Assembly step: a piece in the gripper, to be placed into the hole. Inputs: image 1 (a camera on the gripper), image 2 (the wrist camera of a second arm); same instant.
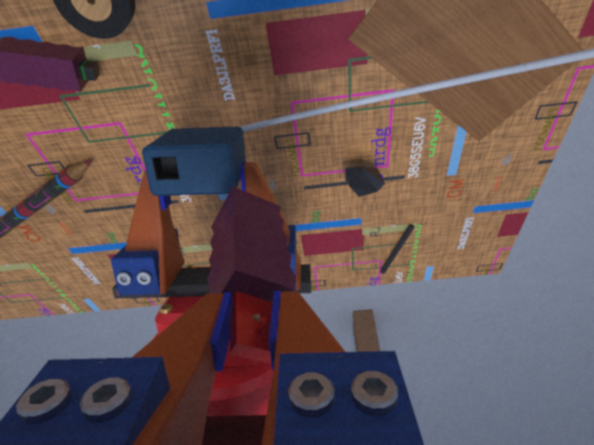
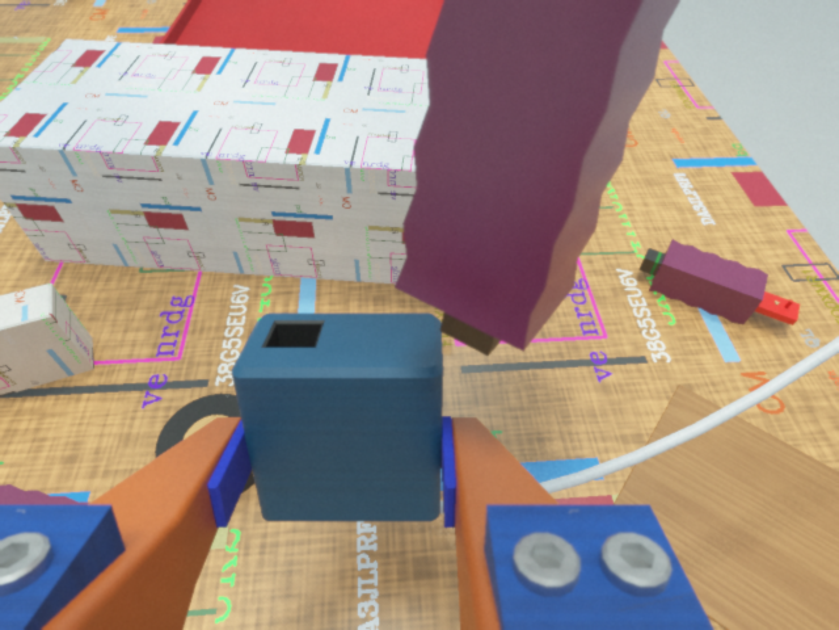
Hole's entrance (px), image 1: [165, 168]
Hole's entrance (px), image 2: [294, 333]
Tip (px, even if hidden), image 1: [245, 205]
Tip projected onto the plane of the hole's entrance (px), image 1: [247, 197]
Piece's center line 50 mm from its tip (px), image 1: [252, 309]
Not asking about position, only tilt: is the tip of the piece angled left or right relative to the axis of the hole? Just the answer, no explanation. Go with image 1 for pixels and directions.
Left
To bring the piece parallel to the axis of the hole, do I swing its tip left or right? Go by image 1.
Right
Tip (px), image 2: [476, 331]
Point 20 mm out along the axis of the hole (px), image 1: [145, 187]
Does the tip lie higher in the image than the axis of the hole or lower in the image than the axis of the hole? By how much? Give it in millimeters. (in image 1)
Lower, 11.1 mm
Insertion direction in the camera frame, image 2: [0.00, 0.87, 0.49]
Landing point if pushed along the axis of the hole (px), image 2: [473, 376]
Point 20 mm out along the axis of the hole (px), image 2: [278, 214]
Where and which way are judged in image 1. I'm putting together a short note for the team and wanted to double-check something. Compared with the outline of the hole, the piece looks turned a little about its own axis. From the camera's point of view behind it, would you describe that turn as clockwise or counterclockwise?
Clockwise
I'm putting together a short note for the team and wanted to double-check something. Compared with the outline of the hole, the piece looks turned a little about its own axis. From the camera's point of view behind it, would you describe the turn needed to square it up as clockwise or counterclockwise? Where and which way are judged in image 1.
Counterclockwise
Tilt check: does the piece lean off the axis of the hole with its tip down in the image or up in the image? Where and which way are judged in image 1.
Up
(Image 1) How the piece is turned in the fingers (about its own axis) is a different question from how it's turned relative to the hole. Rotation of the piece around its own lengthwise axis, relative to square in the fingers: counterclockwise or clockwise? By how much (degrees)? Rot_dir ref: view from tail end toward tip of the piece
Clockwise, 32 degrees
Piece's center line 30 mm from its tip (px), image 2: [535, 108]
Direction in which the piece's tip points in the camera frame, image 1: [-0.15, -0.56, 0.82]
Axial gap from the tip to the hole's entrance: 7.6 mm
